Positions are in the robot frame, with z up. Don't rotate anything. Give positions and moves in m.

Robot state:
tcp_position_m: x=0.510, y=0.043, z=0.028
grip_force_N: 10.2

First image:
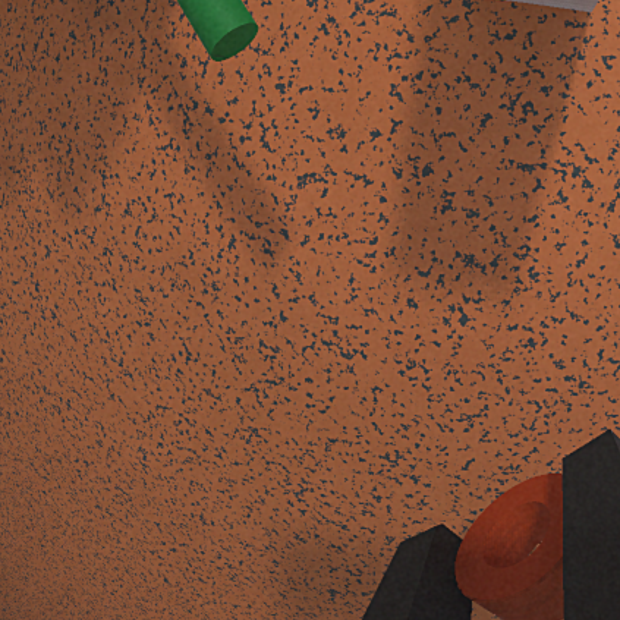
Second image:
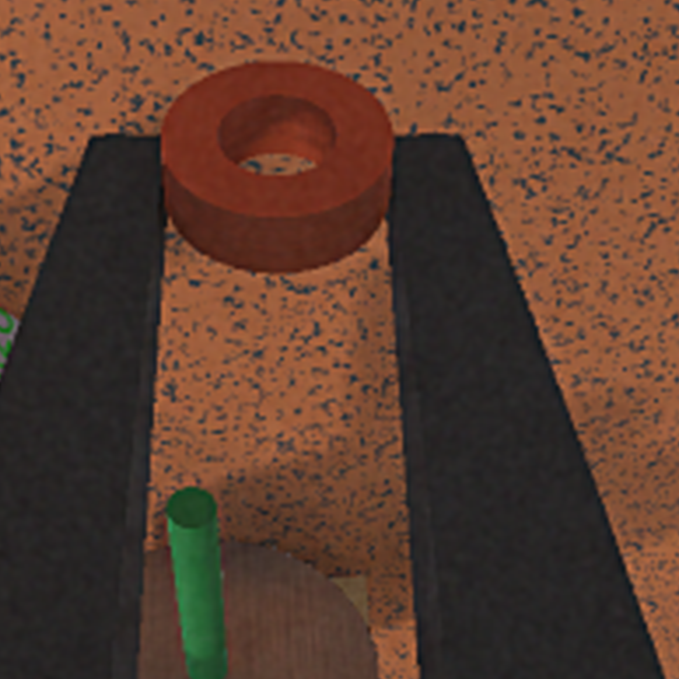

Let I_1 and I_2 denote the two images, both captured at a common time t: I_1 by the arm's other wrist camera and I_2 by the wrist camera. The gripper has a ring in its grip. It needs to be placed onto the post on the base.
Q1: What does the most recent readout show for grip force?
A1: 10.2 N
